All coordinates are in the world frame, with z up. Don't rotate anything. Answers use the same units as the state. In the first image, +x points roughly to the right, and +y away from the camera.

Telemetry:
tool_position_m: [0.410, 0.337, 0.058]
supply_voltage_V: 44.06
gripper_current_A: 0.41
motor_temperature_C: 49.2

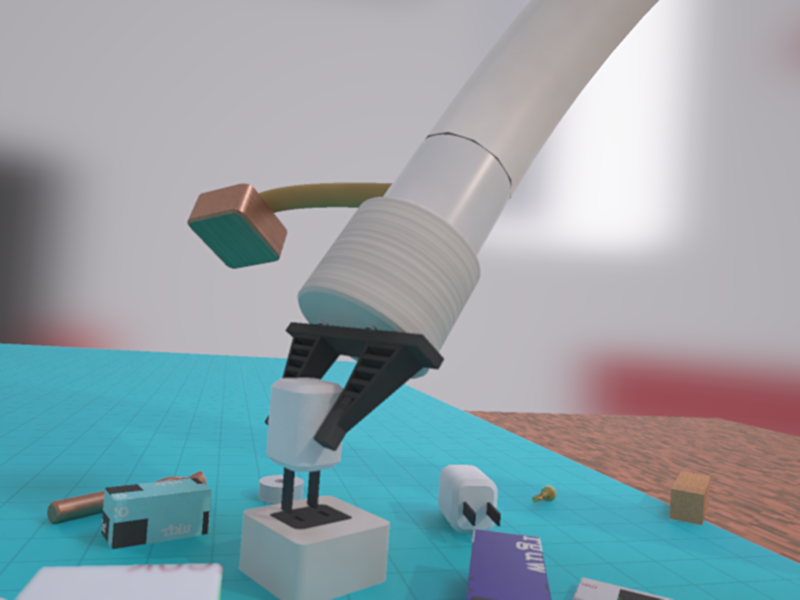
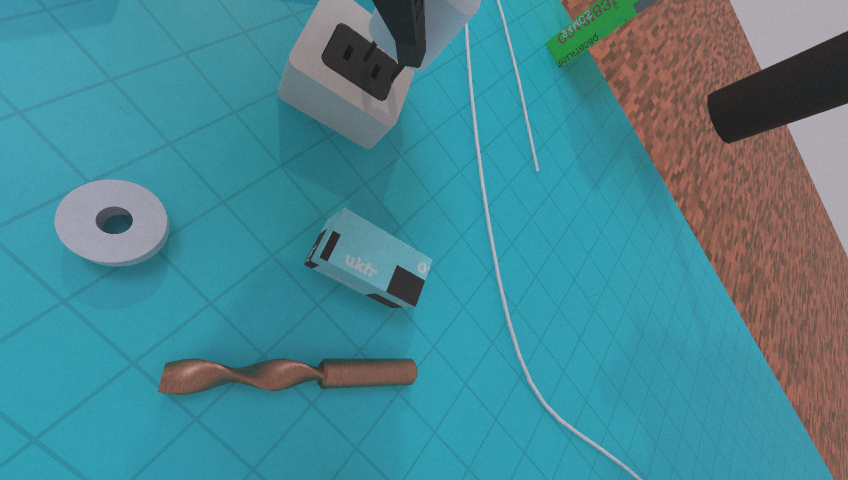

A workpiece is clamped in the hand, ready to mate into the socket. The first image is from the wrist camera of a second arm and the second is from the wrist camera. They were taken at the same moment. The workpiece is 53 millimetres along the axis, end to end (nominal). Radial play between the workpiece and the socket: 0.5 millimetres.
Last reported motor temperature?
49.2 C
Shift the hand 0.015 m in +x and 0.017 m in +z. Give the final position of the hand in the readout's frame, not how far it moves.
[0.425, 0.337, 0.075]
